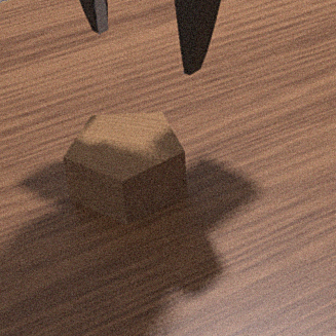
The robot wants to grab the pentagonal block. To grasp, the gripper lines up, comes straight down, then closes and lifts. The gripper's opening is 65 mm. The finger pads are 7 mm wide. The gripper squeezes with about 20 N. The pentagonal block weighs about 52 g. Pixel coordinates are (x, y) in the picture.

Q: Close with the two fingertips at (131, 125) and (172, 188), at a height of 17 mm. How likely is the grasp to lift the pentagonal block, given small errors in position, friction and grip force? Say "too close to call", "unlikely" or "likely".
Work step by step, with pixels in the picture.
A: Way in: clear.
The fingers overlap it by 13 mm from their tips.
Width at the pads: 51 mm
Once gripped, the pads press on it about 20° from head-on.
Weight: about 52 g
Center of mass: (127, 163), 14 mm horizontally from the middle of where it's gripped
The pads can hold that.
Answer: likely
